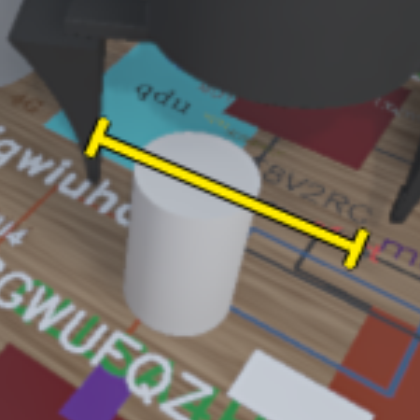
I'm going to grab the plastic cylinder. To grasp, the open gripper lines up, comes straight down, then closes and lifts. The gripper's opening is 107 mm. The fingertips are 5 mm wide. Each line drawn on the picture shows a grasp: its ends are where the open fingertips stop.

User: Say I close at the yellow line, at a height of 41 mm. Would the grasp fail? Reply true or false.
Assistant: true
